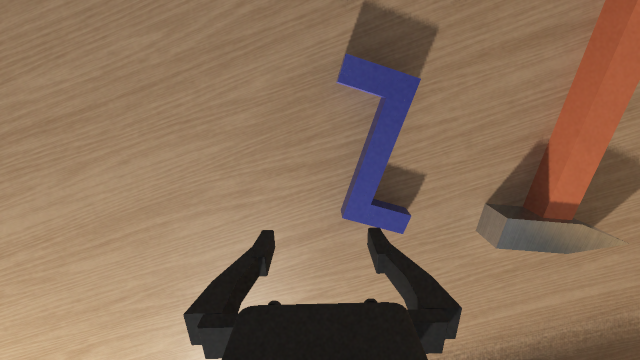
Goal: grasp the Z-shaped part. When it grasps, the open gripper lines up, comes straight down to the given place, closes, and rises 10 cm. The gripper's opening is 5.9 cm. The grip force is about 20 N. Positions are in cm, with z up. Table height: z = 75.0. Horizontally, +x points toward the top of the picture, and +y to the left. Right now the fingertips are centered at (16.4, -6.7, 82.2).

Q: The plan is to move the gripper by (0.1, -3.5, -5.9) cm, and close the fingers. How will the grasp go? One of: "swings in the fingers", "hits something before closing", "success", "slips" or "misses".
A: success

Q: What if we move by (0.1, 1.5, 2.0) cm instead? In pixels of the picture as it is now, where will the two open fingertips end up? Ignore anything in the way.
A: (241, 257) and (347, 255)

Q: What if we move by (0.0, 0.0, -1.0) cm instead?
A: (277, 231) and (364, 228)

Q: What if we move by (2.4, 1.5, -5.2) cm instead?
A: (265, 177) and (338, 175)

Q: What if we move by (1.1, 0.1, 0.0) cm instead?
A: (272, 223) and (367, 221)

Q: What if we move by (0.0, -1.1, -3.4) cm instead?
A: (295, 214) and (372, 212)

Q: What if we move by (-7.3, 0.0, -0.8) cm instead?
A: (282, 315) and (359, 314)

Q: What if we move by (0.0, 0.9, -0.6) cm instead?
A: (262, 233) and (352, 231)

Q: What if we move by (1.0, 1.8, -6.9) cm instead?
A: (266, 186) and (333, 184)
